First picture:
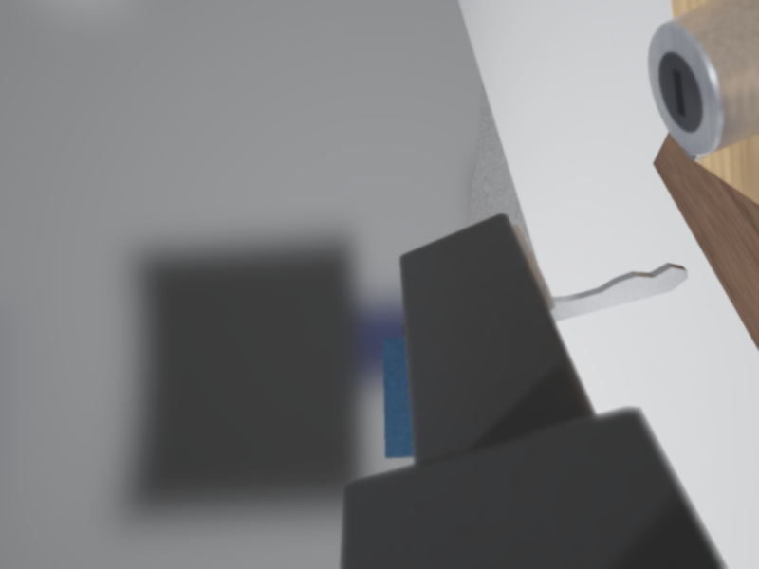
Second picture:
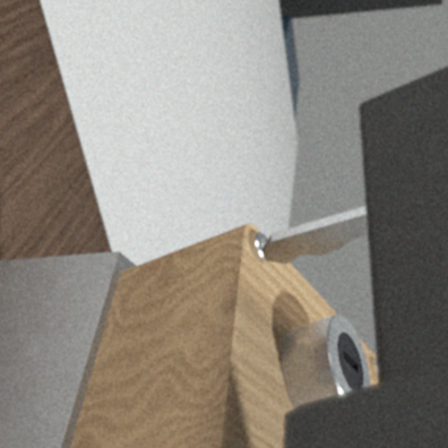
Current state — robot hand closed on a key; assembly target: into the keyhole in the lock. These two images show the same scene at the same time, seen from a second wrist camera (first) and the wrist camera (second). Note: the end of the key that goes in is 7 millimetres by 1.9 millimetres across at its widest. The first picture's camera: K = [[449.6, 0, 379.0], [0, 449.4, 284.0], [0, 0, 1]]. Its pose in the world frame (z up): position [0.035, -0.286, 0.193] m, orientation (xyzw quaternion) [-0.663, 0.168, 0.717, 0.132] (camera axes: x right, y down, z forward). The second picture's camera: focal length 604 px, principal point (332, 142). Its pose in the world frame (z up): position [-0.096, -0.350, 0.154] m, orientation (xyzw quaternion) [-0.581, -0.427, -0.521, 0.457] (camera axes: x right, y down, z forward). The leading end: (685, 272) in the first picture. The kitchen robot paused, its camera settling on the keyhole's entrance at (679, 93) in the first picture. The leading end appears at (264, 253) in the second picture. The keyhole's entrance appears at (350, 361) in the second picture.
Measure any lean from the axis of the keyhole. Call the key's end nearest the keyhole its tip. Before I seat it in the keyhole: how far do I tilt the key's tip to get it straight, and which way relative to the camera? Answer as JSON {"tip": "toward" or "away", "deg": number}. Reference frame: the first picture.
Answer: {"tip": "toward", "deg": 3}

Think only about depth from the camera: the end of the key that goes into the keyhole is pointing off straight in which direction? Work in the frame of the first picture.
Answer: Away from the camera

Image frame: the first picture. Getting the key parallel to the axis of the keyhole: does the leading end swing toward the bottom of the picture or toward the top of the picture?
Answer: up

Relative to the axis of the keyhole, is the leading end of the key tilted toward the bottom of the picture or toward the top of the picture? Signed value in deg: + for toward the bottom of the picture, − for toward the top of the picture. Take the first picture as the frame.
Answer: +4

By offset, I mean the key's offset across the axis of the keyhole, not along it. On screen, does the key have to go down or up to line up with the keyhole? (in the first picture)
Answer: Up

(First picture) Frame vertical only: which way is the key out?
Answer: Toward the bottom

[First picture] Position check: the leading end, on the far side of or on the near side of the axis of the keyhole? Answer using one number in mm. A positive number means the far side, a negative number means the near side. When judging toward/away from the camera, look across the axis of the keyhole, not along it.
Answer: +25

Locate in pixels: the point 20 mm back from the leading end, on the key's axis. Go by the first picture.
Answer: (585, 299)

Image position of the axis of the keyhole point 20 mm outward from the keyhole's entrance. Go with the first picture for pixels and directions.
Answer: (551, 150)

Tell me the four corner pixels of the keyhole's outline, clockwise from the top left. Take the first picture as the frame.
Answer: (672, 68), (680, 71), (686, 117), (678, 113)

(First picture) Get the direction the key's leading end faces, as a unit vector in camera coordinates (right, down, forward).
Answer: [0.93, -0.29, -0.23]

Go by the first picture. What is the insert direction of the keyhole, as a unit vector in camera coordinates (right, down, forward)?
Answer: [0.89, -0.36, -0.28]

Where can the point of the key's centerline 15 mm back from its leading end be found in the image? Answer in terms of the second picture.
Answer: (341, 232)

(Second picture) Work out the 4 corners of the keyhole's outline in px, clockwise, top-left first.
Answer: (342, 349), (357, 364), (358, 374), (343, 359)

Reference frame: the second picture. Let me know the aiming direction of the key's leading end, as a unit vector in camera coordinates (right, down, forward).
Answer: [-0.93, 0.30, 0.22]

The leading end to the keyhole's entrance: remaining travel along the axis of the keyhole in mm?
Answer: 2 mm

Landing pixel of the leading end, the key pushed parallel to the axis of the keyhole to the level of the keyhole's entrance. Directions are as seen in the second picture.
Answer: (256, 256)

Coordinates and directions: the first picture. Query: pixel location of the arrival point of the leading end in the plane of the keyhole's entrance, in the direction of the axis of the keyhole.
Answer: (694, 268)

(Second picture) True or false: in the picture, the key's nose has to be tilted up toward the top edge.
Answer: False

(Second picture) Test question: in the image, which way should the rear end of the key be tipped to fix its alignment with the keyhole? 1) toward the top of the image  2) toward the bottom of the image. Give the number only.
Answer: 1
